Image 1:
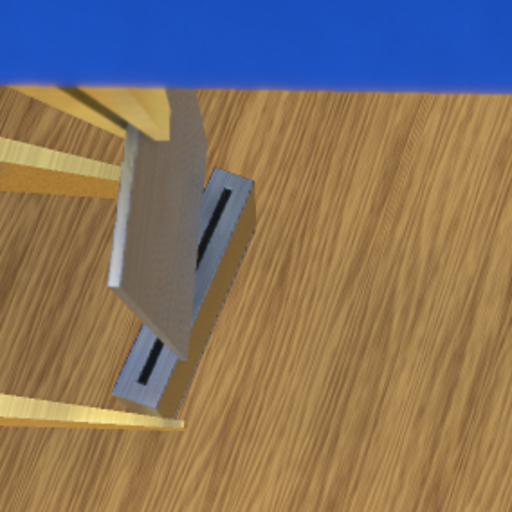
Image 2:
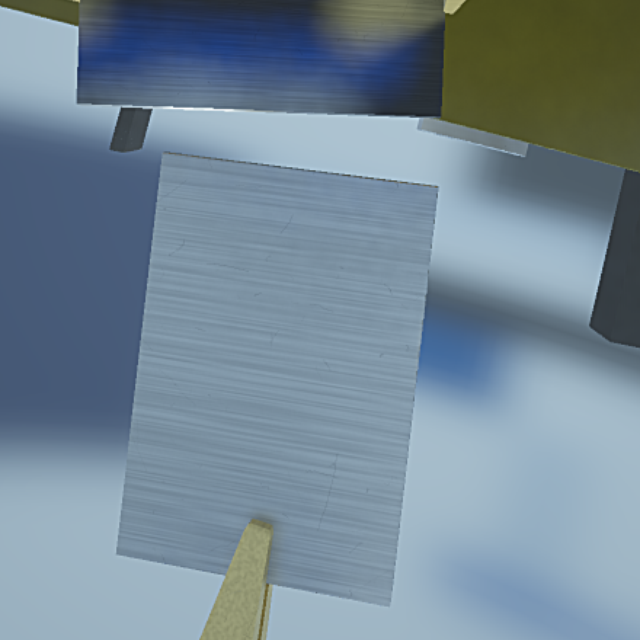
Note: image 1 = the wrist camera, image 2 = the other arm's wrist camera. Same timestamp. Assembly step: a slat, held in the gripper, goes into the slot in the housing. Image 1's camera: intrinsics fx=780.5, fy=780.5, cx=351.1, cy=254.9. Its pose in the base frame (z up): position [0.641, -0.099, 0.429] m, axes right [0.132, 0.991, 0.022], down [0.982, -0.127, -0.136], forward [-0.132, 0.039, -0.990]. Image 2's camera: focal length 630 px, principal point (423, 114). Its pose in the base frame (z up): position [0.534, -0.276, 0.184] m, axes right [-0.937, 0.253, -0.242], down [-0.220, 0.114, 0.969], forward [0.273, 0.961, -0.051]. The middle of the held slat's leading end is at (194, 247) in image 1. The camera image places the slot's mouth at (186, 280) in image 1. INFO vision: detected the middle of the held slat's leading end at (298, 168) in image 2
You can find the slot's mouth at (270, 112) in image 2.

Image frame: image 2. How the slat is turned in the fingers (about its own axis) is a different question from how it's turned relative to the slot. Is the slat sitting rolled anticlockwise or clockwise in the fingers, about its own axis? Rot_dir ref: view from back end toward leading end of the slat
clockwise
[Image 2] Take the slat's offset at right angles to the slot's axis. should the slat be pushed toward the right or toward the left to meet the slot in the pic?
toward the left
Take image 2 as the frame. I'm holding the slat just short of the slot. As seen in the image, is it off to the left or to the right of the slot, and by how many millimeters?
To the right, 7.1 mm
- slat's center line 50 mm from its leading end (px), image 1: (172, 192)
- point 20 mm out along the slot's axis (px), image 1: (180, 260)
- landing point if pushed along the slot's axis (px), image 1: (197, 261)
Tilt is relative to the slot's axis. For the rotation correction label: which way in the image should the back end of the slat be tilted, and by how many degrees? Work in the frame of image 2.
Right, 4°
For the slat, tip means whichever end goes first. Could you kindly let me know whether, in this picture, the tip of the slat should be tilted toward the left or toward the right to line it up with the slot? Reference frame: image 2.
The tip should be tilted toward the left.
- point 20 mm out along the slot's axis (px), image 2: (267, 196)
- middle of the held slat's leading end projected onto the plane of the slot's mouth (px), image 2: (300, 113)
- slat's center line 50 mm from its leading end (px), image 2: (274, 375)
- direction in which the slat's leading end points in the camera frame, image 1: [-0.09, 0.26, 0.96]
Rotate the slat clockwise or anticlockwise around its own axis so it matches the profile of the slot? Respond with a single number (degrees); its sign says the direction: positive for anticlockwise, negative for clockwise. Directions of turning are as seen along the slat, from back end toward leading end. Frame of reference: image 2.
-17
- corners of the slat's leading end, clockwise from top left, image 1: (200, 144), (207, 145), (187, 358), (180, 357)
